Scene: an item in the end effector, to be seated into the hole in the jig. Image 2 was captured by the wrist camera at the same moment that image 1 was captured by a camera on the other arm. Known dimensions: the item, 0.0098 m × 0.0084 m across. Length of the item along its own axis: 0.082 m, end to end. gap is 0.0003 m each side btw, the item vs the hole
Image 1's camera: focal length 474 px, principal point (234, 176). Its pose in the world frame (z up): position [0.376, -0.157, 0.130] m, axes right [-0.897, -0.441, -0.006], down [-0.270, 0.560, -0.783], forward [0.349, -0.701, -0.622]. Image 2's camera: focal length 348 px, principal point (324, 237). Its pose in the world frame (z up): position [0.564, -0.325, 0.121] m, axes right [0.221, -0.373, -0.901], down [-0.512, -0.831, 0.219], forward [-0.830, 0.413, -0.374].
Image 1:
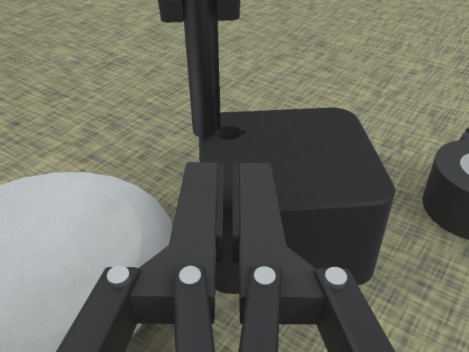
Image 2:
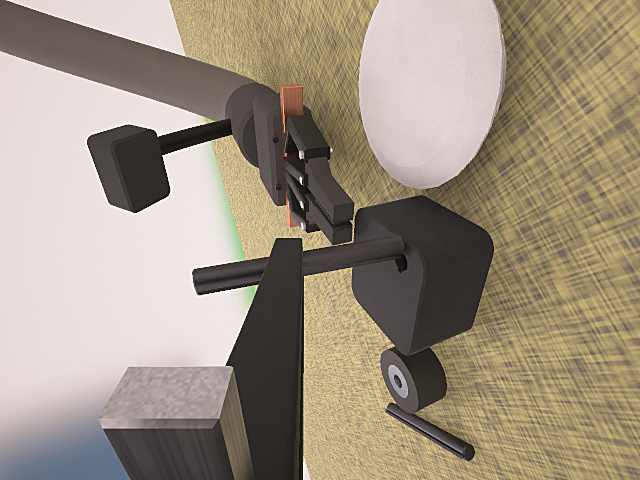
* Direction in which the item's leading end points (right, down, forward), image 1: [0.00, 0.69, 0.73]
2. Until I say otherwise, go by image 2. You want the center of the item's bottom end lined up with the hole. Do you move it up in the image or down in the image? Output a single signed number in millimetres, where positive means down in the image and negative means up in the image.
6.7
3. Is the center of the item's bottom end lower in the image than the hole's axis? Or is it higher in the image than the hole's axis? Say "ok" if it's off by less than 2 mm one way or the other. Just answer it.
Higher
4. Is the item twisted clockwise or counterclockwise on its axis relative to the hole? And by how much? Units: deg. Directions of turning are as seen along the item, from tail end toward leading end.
12° counterclockwise
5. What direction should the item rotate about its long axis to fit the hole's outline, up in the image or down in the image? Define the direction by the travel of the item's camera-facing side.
Down
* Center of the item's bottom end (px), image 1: (204, 131)
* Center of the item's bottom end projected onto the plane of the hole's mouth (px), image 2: (403, 244)
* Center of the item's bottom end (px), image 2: (400, 245)
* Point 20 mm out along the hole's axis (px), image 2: (361, 273)
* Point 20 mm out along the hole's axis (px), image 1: (228, 81)
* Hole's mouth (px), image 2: (401, 261)
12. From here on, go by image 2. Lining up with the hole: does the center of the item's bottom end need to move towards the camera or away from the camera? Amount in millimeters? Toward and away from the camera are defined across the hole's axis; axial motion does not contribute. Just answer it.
5.4 mm away
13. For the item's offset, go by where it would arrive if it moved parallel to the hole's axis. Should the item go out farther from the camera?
Yes
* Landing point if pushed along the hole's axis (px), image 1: (204, 134)
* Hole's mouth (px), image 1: (229, 132)
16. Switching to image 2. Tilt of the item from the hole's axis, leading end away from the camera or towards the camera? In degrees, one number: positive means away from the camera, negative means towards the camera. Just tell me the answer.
-6
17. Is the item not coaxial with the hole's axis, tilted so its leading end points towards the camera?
Yes
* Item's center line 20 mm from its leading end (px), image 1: (202, 84)
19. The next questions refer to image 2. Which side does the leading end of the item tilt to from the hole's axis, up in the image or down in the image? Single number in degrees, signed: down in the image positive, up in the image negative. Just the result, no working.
5
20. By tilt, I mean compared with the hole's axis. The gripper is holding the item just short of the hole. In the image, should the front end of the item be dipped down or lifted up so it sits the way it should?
up
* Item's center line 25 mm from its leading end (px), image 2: (344, 254)
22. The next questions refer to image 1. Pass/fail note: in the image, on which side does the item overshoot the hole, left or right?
Left
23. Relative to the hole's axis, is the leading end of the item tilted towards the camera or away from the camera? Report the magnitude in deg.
8° away
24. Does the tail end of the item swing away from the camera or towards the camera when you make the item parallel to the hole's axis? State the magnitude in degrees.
8° away
